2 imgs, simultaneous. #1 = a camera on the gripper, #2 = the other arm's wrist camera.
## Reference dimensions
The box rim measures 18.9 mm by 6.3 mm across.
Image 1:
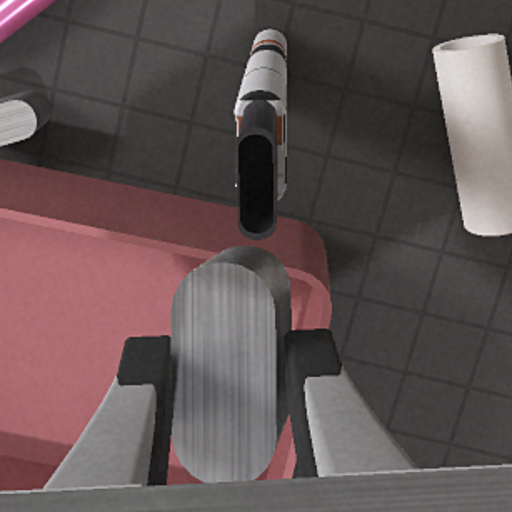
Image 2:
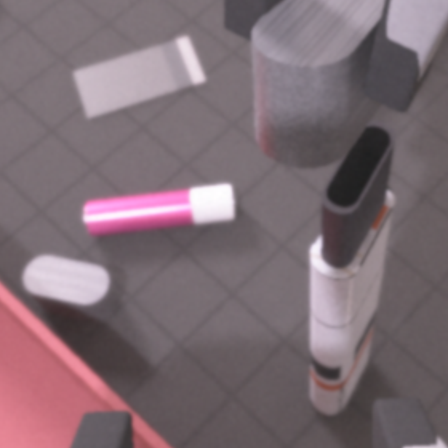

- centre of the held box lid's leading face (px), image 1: (246, 341)
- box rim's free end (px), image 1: (256, 184)
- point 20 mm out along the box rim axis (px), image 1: (250, 228)
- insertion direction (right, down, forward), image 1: [0.02, -0.21, 0.98]
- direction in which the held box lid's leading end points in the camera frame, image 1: [0.14, 0.04, 0.99]
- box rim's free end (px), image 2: (359, 165)
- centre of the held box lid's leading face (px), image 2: (328, 107)
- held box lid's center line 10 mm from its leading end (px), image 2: (330, 41)
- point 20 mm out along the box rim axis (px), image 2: (365, 93)
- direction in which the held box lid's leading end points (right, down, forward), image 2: [0.00, 0.73, 0.69]
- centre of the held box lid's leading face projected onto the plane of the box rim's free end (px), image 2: (325, 219)
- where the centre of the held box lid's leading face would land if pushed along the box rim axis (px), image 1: (255, 250)

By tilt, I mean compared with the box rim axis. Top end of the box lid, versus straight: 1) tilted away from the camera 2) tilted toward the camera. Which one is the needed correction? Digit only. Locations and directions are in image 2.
2

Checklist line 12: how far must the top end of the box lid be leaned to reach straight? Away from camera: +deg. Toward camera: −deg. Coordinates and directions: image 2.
-16°

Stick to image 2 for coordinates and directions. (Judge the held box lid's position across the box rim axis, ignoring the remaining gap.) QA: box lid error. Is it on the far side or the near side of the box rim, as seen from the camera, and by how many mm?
Near side, 10 mm

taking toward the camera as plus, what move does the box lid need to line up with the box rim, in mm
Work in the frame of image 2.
-10 mm

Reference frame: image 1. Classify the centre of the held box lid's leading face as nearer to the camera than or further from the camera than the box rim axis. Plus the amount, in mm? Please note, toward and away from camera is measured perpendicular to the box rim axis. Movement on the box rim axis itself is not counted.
further, 11 mm

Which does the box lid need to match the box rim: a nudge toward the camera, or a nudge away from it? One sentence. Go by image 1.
It needs a nudge toward the camera.
